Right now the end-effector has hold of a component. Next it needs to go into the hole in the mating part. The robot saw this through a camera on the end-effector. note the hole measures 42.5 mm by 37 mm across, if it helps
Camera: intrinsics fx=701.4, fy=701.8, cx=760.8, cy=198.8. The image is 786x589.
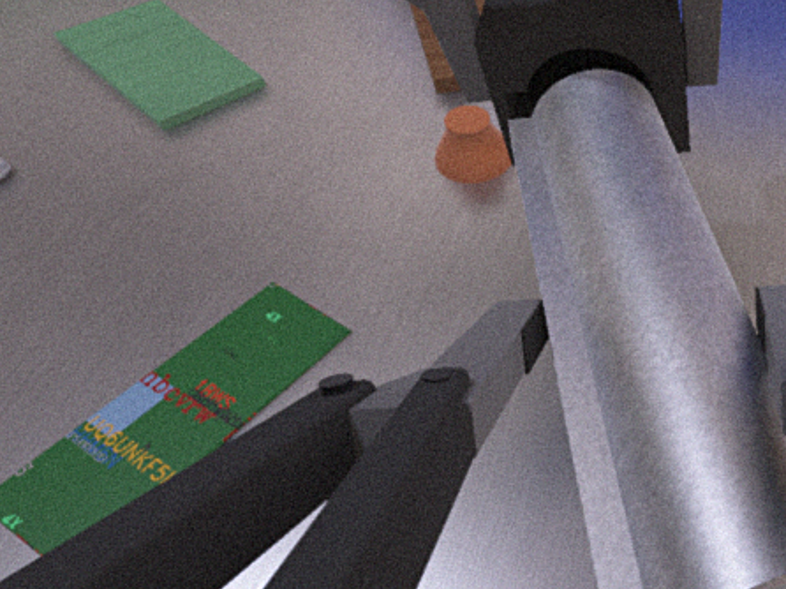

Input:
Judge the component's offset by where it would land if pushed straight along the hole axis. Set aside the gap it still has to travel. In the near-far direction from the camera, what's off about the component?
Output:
It's too near the camera.

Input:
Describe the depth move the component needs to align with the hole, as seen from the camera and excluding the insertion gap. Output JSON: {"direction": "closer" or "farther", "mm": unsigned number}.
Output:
{"direction": "farther", "mm": 2.3}

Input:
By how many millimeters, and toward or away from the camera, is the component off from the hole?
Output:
2.3 mm toward the camera.

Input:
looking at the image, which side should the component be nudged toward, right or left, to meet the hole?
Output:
left

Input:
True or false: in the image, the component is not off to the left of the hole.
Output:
True

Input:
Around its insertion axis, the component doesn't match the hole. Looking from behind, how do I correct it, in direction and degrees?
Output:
Counter-clockwise by 6°

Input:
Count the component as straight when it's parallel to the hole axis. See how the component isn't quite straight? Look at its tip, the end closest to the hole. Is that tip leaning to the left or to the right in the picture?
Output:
Left
